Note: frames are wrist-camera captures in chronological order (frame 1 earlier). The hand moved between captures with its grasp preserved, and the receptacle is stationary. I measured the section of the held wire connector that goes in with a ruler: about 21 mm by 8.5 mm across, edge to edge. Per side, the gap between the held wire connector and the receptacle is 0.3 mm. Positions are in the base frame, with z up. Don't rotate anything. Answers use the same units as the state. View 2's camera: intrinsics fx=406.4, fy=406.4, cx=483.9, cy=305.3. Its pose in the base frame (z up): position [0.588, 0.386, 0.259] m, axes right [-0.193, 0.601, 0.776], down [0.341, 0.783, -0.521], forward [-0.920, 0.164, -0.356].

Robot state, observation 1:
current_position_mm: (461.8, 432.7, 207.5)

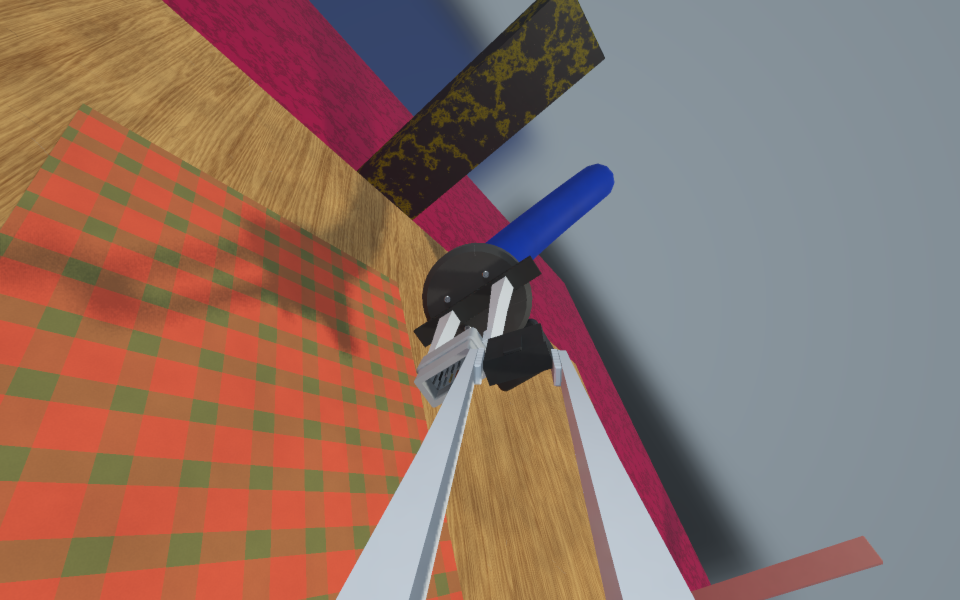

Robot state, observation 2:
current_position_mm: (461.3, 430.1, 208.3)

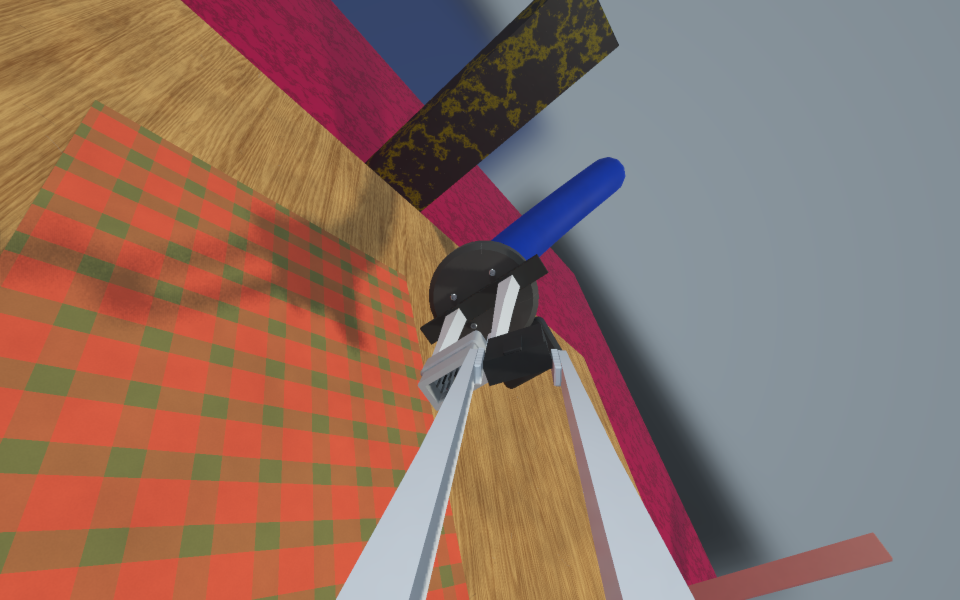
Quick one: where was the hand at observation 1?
(461.8, 432.7, 207.5)
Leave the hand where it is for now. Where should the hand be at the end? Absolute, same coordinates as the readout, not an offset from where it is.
(461.3, 430.1, 208.3)
